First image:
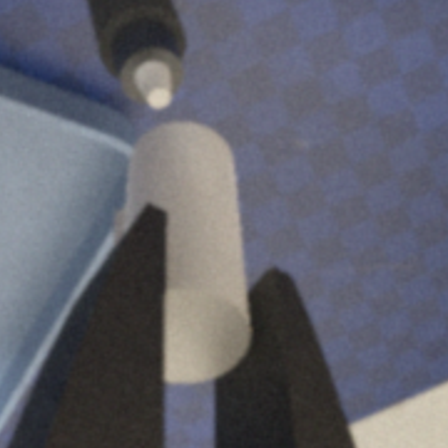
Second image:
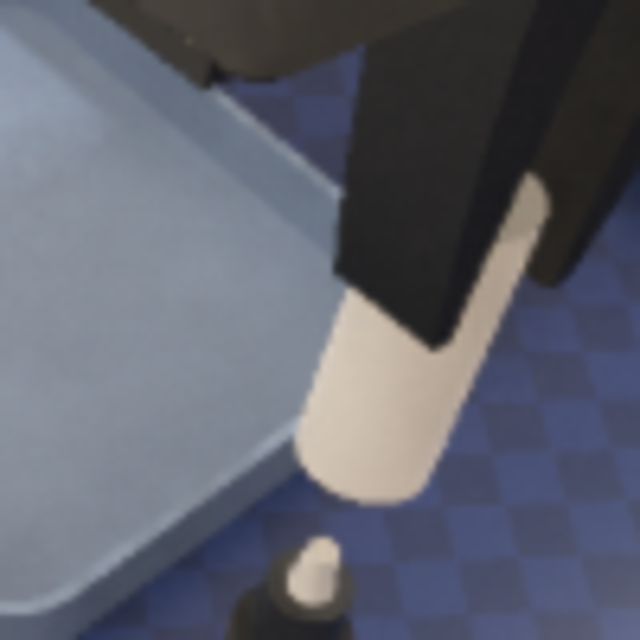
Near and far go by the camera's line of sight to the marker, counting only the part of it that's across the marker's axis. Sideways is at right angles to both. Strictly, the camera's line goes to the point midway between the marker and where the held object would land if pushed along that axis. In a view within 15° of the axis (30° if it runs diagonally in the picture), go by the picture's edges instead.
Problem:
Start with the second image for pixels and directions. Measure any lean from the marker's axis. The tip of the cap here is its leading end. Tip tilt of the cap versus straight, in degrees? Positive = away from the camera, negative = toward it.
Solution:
-9°
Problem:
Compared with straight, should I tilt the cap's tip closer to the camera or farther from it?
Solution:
Farther from the camera.
